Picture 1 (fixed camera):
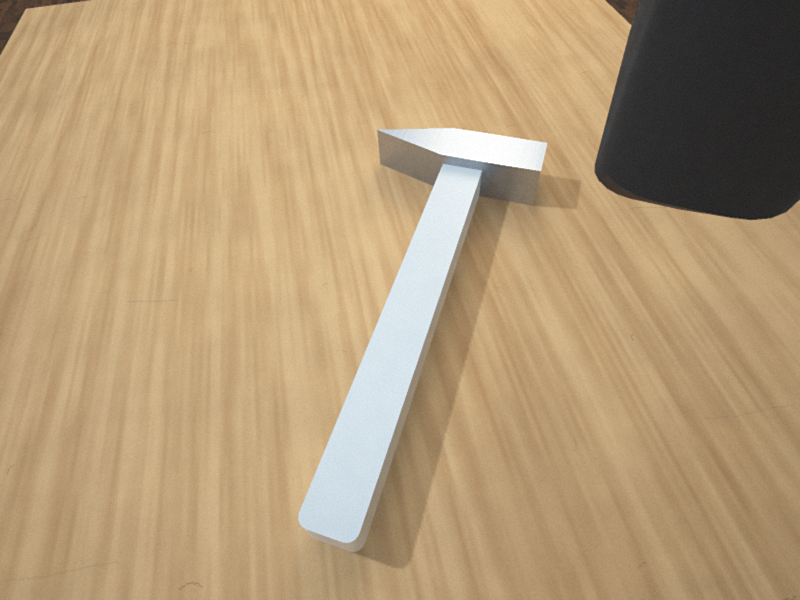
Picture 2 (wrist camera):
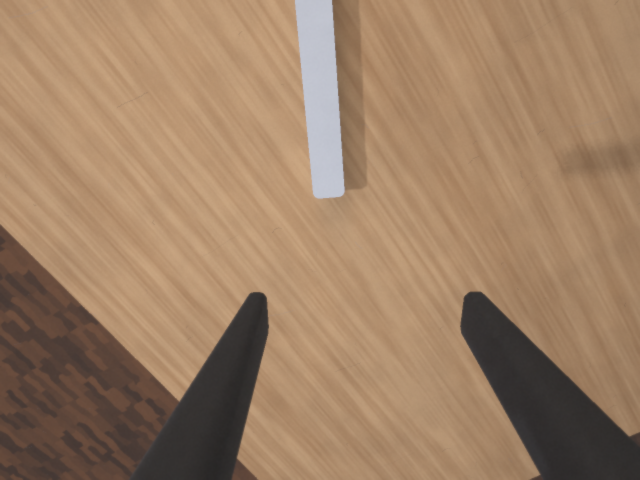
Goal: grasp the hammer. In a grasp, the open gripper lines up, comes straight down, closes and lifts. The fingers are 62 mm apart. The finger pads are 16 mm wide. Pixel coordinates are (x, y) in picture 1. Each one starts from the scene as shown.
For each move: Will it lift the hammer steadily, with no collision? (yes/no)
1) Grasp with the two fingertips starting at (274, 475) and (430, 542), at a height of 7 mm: no
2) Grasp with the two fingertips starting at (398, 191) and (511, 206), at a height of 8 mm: yes
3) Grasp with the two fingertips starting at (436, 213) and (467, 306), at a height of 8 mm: no
